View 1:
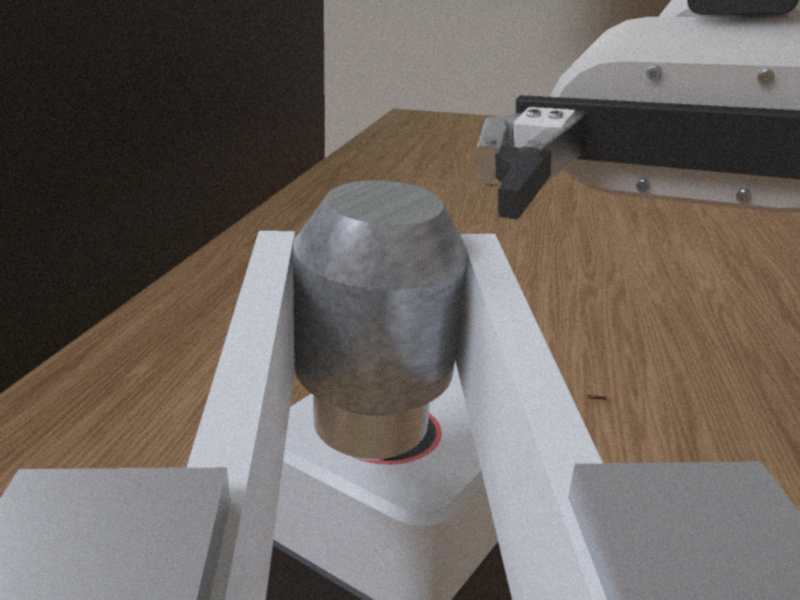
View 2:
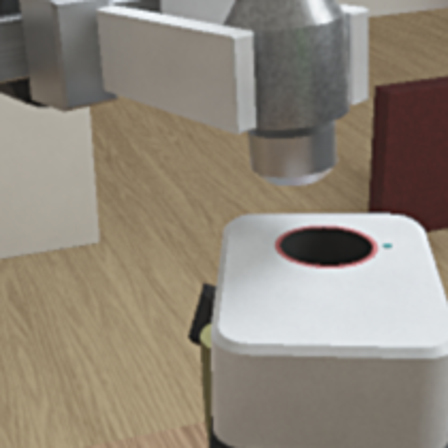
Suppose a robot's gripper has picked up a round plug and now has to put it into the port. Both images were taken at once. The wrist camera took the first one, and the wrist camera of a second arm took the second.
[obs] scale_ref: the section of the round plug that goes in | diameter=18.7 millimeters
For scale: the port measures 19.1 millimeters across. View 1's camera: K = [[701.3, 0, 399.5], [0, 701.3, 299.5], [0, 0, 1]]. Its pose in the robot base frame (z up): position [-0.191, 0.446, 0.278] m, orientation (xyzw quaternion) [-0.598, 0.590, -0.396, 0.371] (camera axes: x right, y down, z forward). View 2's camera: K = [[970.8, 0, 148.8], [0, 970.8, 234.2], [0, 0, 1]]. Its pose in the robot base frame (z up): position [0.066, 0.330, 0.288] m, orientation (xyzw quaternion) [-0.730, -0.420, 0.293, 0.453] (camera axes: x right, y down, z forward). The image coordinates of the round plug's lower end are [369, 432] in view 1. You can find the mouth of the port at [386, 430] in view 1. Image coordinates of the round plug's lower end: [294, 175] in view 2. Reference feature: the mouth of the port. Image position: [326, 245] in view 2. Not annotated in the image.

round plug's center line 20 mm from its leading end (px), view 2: [288, 85]
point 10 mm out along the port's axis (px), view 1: [388, 385]
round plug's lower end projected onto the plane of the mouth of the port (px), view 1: [368, 481]
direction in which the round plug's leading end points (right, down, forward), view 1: [-0.07, 0.87, 0.49]

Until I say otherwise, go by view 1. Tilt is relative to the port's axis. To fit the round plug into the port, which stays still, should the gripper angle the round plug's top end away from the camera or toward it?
Angle the top end 5 degrees away from the camera.

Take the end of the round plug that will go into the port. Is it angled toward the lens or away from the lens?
Away from the lens
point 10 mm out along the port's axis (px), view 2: [327, 201]

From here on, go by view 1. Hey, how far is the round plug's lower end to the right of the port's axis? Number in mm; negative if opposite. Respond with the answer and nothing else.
-3

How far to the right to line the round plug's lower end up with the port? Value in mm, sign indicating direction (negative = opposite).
3
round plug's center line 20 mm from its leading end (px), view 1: [376, 330]
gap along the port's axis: 10 mm

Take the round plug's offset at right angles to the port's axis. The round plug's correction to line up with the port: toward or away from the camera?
Away

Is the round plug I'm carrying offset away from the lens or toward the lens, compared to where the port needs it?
It's offset toward the lens.
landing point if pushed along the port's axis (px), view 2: [293, 218]

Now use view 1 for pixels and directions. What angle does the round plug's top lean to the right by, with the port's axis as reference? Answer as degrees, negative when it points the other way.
2

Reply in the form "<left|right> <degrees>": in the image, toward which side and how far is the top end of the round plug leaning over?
right 2
